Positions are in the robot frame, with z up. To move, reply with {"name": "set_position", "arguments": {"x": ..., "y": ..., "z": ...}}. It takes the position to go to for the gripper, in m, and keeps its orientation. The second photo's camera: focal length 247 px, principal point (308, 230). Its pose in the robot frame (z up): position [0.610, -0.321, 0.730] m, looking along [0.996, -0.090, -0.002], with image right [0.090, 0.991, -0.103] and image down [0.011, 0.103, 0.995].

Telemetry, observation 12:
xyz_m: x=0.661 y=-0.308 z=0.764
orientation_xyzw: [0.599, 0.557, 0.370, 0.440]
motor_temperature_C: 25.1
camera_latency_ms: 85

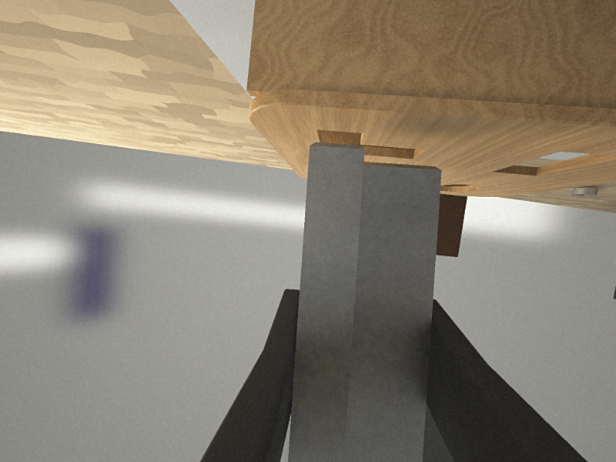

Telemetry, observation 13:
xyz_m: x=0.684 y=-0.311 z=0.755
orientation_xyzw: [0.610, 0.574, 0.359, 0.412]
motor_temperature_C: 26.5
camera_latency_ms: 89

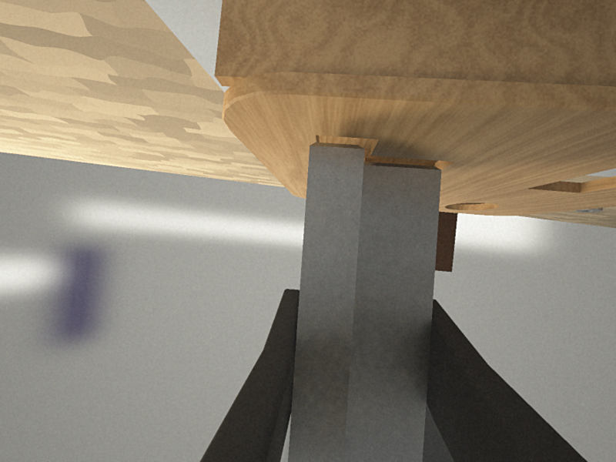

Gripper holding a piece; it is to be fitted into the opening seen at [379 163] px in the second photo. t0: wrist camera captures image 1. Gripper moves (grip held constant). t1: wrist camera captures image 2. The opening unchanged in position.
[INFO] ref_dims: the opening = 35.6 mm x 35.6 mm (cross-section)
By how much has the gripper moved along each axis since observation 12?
x=0.023 y=-0.003 z=-0.009
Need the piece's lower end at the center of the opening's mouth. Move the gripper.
{"name": "set_position", "arguments": {"x": 0.690, "y": -0.308, "z": 0.752}}
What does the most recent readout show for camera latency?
89 ms
